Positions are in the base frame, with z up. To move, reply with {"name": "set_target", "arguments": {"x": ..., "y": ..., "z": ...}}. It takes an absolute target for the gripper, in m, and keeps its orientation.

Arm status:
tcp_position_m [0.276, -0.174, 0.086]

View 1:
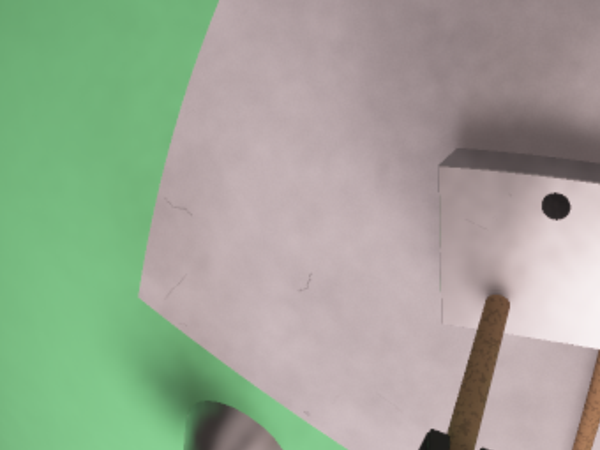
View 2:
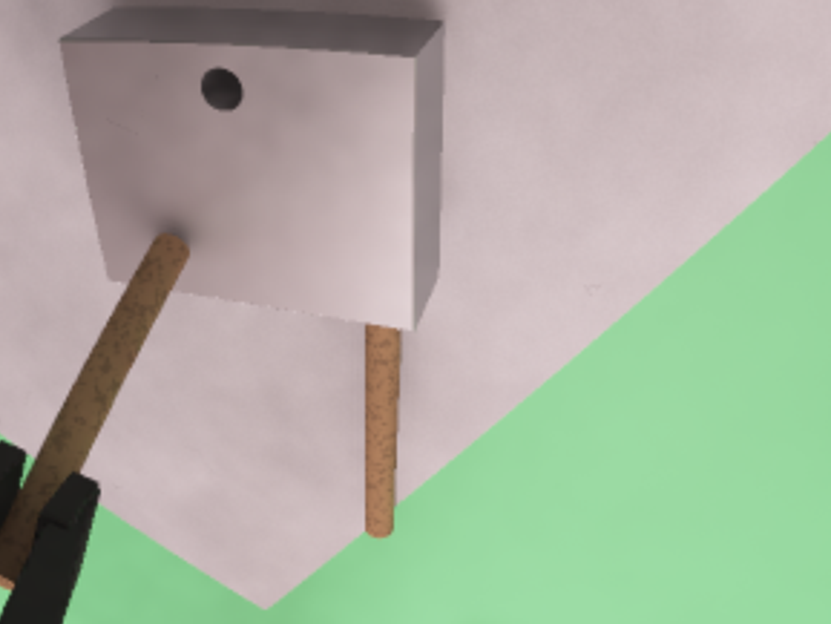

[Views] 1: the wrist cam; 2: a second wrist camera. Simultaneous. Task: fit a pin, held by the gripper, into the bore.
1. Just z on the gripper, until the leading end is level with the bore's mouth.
{"name": "set_target", "arguments": {"x": 0.276, "y": -0.174, "z": 0.085}}

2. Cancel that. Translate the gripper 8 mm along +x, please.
{"name": "set_target", "arguments": {"x": 0.284, "y": -0.174, "z": 0.086}}
